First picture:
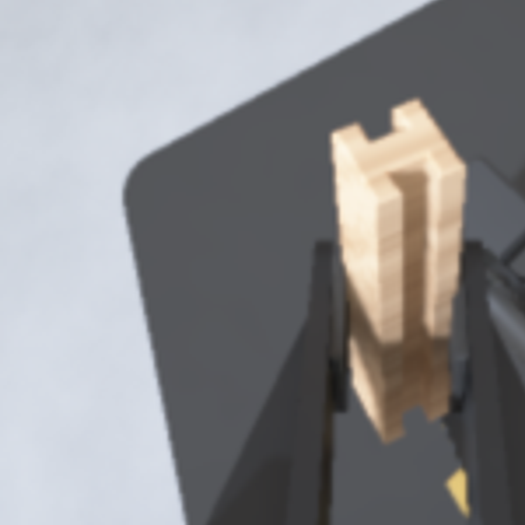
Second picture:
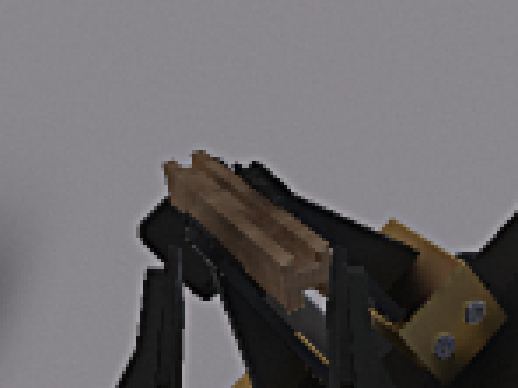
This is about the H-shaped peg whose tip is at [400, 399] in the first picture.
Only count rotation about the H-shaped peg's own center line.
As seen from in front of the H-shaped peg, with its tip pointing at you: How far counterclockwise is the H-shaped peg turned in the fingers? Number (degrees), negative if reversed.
-27.4
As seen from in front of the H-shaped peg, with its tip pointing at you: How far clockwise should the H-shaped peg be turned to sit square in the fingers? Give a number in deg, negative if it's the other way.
-27.4
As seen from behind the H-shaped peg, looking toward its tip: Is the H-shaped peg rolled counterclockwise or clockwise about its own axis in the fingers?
counterclockwise
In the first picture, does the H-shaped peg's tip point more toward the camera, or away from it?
away
